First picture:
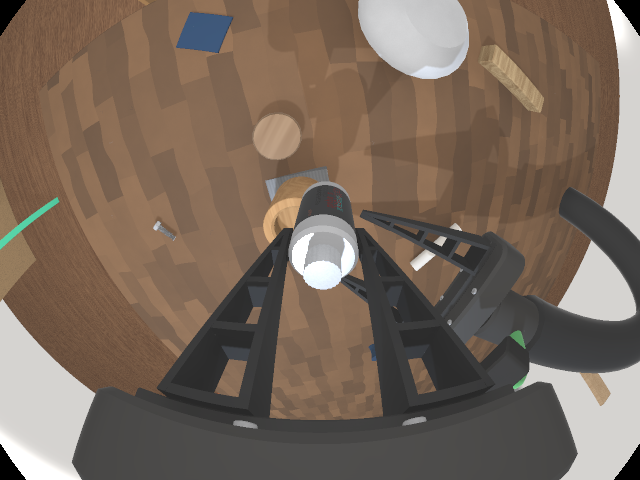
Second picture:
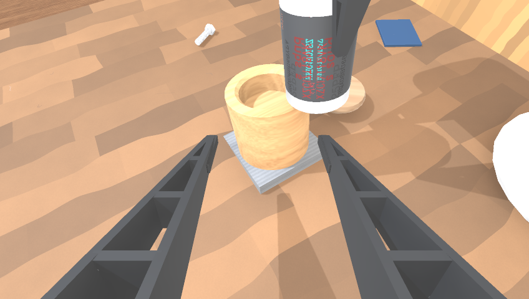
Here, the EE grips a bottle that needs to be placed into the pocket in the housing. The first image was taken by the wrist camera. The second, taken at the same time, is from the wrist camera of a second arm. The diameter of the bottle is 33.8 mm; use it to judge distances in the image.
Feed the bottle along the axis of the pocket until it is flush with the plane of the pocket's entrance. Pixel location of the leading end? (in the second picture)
(316, 96)

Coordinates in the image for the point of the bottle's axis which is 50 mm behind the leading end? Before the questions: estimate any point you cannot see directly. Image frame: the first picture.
(323, 243)

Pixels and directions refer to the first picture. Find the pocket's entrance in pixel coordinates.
(296, 229)

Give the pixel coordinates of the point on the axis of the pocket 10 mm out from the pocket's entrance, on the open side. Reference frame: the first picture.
(295, 236)

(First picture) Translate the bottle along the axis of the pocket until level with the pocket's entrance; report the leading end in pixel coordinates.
(325, 202)

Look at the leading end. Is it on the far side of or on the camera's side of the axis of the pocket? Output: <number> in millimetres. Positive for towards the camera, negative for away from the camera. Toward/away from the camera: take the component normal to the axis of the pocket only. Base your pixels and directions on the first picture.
+24.2

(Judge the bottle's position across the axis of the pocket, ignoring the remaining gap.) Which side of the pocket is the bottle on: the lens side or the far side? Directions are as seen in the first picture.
the lens side

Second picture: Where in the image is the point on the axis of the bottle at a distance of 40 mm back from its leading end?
(319, 23)

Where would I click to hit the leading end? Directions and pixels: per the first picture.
(325, 203)

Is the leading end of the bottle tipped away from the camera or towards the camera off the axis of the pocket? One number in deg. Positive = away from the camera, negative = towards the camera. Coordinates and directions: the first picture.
0

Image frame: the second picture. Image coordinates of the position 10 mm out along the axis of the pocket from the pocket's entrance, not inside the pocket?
(264, 73)

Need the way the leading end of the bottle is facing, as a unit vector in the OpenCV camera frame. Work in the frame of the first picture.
[0.04, -0.55, 0.83]

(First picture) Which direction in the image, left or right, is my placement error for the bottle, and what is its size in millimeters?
Right, 18.8 mm

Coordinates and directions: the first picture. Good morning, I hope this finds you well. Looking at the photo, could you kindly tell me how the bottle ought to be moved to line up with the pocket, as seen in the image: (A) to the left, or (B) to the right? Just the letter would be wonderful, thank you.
A

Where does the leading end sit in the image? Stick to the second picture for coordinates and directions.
(316, 96)

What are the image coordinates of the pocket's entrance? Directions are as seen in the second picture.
(266, 87)

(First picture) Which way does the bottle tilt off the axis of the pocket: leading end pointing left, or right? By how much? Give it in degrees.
right, 1°

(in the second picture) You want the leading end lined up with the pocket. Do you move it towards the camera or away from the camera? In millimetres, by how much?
away, 11.5 mm
